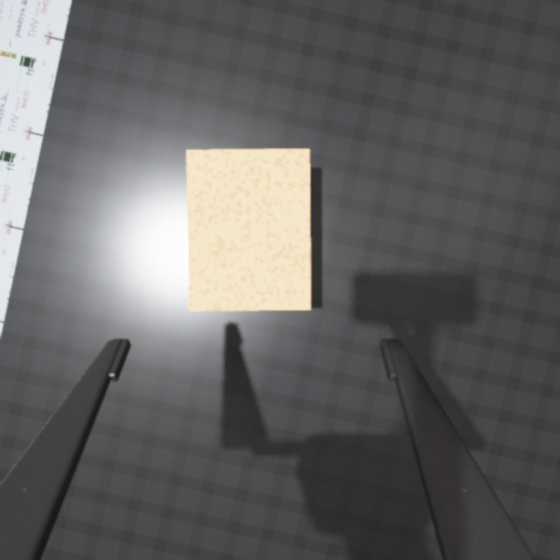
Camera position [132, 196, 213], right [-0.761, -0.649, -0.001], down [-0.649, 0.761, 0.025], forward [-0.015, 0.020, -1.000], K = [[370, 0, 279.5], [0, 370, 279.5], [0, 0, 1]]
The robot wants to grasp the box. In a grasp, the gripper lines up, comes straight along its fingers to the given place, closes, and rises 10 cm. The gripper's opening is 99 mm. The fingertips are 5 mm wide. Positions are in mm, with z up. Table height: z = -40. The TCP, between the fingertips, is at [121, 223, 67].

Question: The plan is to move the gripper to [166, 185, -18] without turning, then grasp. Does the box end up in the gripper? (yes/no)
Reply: yes

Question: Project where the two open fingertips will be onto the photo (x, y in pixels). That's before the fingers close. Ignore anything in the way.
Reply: [171, 222] and [329, 222]

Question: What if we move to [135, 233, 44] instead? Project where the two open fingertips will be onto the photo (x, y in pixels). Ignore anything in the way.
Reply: [114, 327] and [329, 327]

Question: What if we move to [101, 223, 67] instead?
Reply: [170, 375] and [419, 375]

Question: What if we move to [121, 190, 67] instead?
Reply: [185, 276] and [435, 276]

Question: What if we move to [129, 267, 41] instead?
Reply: [82, 389] and [292, 389]

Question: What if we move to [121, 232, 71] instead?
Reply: [111, 360] and [367, 361]

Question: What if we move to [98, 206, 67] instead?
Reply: [204, 346] and [453, 346]

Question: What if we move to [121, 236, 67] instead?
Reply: [109, 366] and [358, 366]

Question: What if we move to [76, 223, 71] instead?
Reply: [217, 419] and [472, 419]
